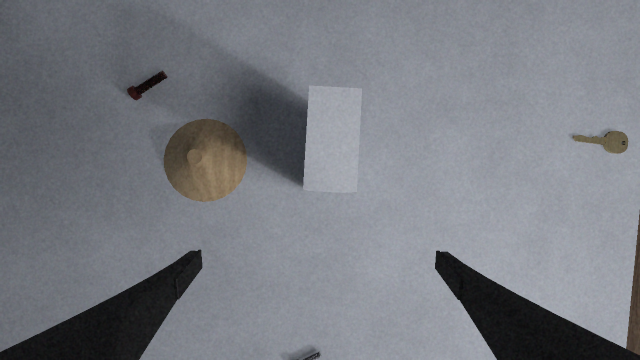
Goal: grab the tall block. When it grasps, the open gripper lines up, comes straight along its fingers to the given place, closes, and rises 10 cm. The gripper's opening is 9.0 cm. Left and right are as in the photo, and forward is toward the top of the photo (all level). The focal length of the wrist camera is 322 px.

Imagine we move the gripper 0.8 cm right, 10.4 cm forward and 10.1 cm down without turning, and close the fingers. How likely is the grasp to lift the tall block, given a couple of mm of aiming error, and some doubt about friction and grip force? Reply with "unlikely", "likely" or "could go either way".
could go either way

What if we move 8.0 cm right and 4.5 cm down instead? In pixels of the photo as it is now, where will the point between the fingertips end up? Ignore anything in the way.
(471, 241)

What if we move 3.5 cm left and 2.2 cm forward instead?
(228, 201)

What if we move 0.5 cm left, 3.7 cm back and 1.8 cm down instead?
(307, 337)

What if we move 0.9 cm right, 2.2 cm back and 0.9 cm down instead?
(340, 307)
